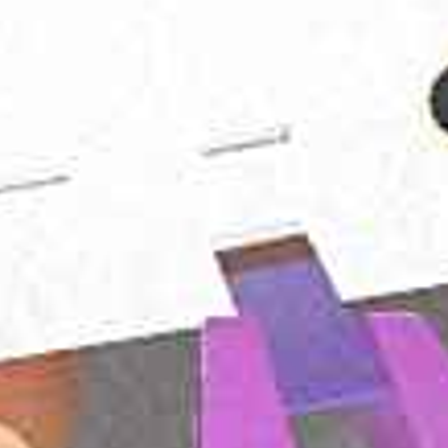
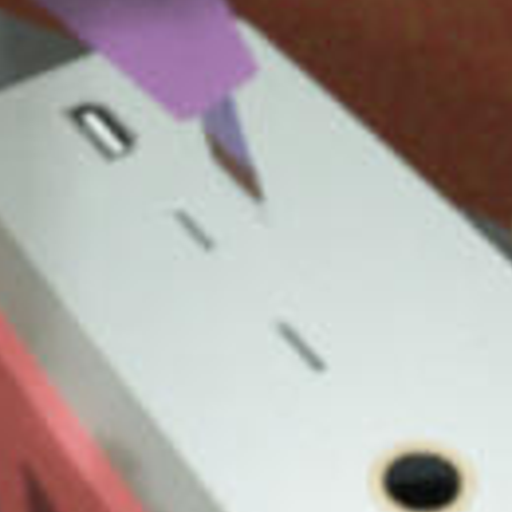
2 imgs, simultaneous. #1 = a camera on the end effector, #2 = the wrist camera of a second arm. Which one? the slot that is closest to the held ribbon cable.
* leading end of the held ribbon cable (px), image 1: [254, 230]
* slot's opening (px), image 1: [244, 140]
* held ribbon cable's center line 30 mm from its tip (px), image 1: [314, 367]
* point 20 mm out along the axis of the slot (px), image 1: [266, 169]
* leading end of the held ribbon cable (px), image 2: [245, 202]
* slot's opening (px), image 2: [299, 343]
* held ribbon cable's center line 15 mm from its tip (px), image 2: [218, 116]
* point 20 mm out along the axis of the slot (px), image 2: [296, 232]
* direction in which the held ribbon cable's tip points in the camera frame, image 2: [0.21, 0.46, 0.87]
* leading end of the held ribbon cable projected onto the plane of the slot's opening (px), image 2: [253, 344]
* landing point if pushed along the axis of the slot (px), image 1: [227, 185]

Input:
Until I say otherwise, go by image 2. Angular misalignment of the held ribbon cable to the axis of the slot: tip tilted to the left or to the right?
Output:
right

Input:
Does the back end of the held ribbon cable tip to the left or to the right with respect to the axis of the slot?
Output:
left

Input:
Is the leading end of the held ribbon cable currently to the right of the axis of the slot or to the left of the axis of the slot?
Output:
left

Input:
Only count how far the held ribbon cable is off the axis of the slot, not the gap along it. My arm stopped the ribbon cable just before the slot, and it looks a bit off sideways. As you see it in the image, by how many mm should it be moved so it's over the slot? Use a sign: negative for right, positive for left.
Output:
-6 mm

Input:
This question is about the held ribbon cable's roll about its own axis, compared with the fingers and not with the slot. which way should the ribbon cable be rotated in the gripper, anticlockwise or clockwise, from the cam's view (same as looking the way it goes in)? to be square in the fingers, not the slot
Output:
clockwise

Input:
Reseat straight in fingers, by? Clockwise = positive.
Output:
+12°

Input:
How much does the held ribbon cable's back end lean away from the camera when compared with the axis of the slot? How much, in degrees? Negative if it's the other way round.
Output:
-6

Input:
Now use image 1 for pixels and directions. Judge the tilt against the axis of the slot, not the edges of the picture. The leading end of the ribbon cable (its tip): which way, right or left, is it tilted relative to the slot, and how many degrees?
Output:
Left, 3°

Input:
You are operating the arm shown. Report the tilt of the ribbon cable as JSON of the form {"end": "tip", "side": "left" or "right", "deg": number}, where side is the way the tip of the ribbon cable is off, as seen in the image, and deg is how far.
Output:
{"end": "tip", "side": "left", "deg": 3}
